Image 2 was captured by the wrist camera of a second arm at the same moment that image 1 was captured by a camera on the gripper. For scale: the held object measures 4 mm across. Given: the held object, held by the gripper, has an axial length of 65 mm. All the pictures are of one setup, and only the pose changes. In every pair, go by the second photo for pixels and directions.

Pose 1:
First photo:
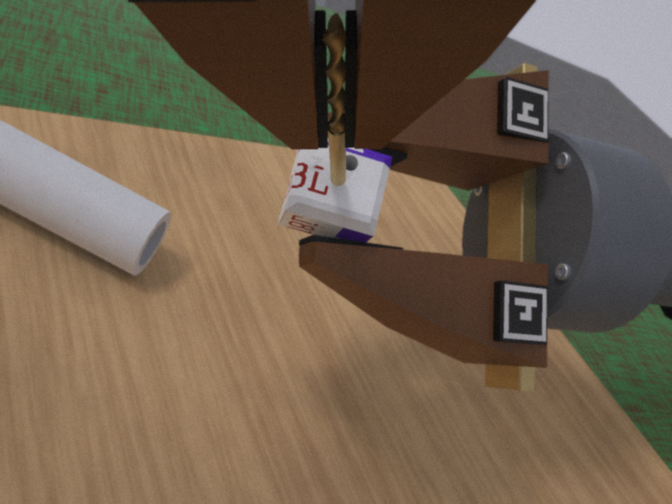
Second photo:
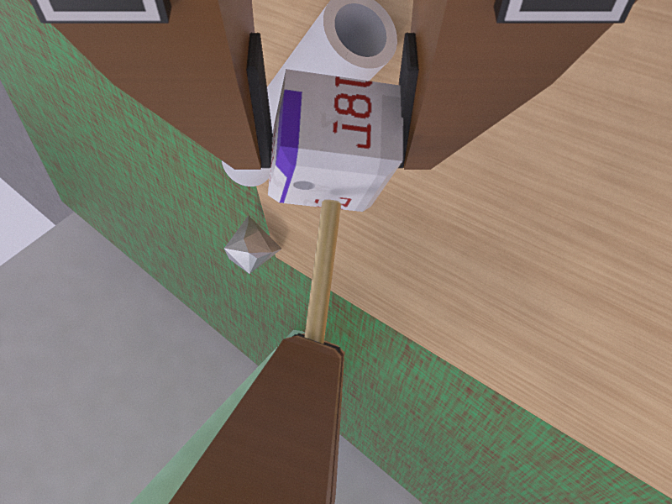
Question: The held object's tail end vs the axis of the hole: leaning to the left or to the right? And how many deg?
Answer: Left, 4°
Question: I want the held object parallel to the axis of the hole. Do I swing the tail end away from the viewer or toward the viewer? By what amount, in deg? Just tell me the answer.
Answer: Toward, 13°
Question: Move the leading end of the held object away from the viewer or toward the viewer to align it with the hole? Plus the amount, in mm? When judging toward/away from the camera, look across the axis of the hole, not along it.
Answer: Toward, 3.1 mm
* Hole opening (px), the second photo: [304, 185]
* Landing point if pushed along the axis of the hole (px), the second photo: [332, 192]
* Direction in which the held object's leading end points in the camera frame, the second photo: [0.13, -0.99, 0.07]

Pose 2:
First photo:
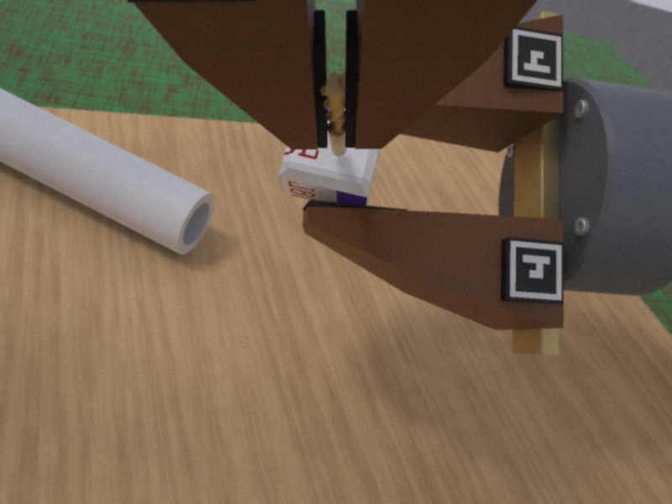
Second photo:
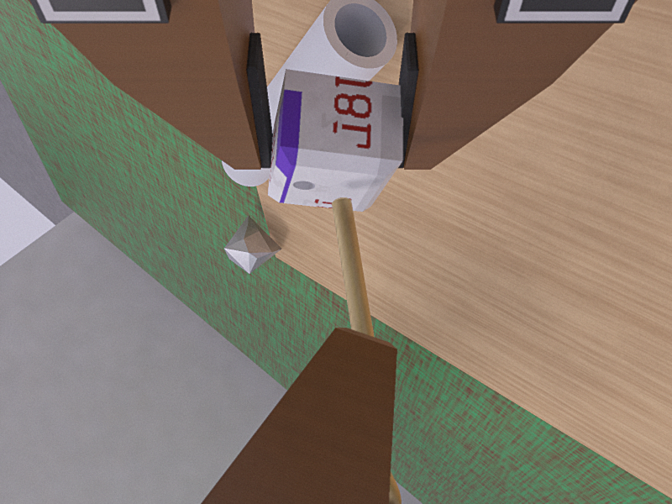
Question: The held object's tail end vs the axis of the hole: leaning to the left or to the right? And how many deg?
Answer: Right, 11°
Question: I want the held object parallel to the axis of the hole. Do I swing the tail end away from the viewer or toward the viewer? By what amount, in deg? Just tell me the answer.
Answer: 0°
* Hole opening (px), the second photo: [304, 185]
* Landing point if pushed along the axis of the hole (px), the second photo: [341, 187]
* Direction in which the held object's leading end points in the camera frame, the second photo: [-0.15, -0.95, 0.28]
